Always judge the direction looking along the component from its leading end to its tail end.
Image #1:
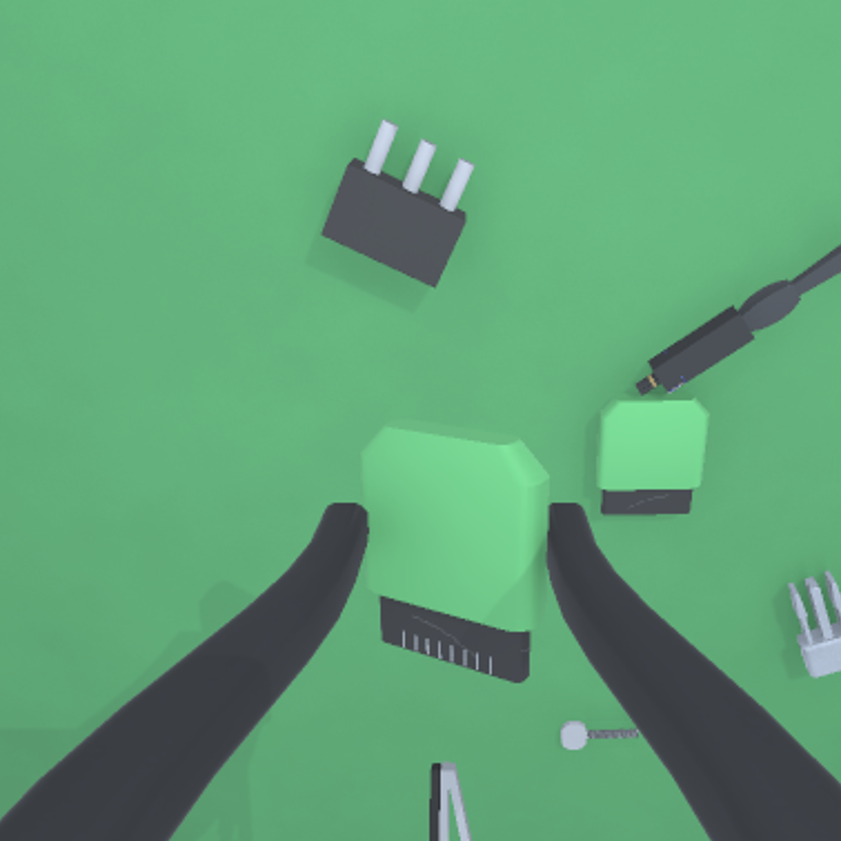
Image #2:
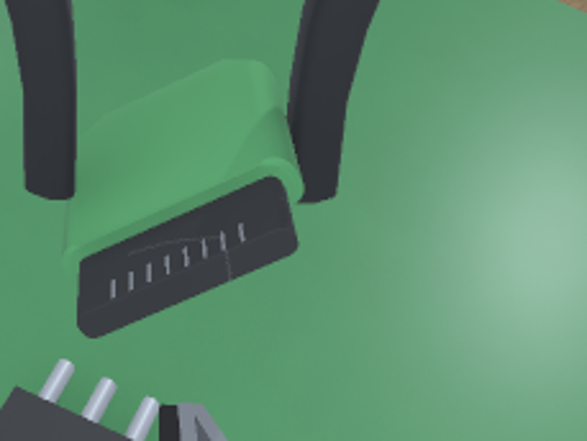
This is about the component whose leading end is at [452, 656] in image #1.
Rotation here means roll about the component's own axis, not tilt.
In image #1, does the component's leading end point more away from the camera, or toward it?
Away
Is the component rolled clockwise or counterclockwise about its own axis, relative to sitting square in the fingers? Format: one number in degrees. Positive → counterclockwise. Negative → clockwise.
+30
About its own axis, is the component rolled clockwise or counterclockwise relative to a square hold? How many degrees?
30° counterclockwise
